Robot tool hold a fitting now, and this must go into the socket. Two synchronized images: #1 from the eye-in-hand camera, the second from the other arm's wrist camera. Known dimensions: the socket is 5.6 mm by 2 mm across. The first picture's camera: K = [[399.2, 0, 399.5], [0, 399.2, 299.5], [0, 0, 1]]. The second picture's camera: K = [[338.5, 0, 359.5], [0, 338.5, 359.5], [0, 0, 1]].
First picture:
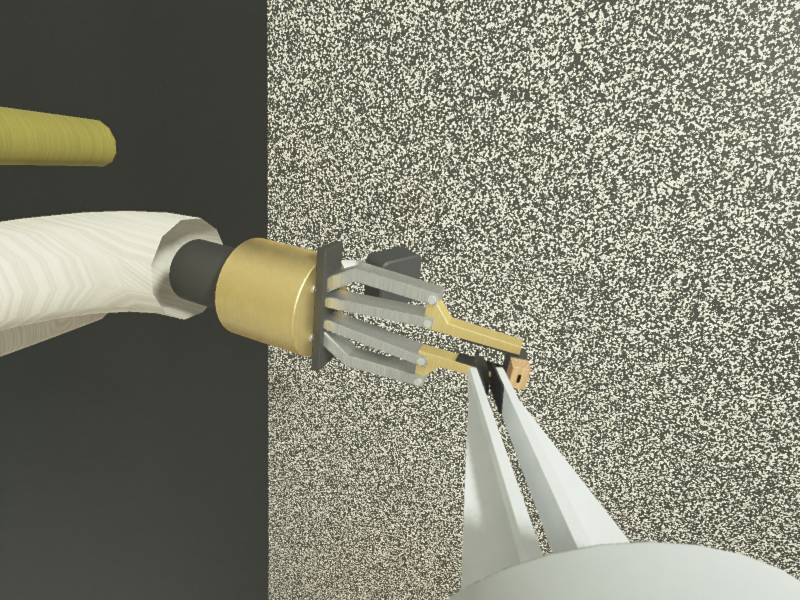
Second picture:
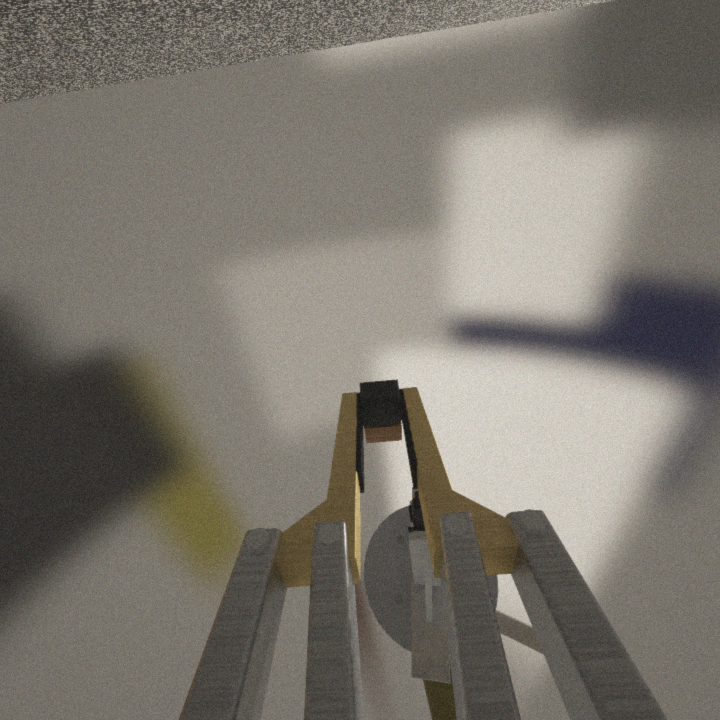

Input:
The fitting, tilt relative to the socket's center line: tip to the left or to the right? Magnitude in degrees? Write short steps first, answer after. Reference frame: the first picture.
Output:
Tip at (476, 353)
20 mm back along its center line: (480, 372)
If it were straight, that would be at (478, 374)
The difference has a component of 2.9 px to the right
At about 2.12 px/mm, that's 2.9 / 2.12 = 1.4 mm
Its tail end leans asin(1.4 / 20) = 4° that way, so its tip points to the left
Final answer: left, 4°
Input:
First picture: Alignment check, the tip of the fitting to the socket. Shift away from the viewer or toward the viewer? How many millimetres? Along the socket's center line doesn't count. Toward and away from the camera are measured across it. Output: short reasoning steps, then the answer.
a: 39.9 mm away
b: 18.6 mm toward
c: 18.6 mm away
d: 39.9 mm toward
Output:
The first picture: tip at (476, 353), socket at (518, 378)
The second picture: tip at (421, 492), socket at (383, 431)
Let g be the gap along the axis, d the offset away from the first picture's camera, and s the offset to the right in the first picture
s ≈ -19.4 mm
In the first picture it looks -16.5 mm out along the axis: 0.56 g + 0.83 d + 0.06 s = -16.5
In the second picture it looks 20.3 mm out along the axis: 0.58 g - 0.29 d - 0.76 s = 20.3
Solving: g = 0.3 mm, d = -18.6 mm
Final answer: c
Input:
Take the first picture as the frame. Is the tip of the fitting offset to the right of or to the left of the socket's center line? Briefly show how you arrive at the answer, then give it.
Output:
Tip at (476, 353), socket at (518, 378)
Gap along the axis ≈ 0.2 mm
Pushed straight in, it lands at (476, 353)
Its miss has a component of 37.5 px to the left
Scale that way ≈ 1.94 px/mm
Offset = 37.5 / 1.94 = 19.3 mm
Final answer: left
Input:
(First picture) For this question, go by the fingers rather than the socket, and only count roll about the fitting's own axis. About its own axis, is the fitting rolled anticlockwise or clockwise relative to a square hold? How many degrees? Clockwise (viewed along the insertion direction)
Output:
clockwise, 5°
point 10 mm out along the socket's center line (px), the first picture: (521, 389)
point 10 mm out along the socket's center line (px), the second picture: (384, 446)
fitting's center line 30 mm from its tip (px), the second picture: (424, 524)
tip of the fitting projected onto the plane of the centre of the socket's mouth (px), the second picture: (421, 492)
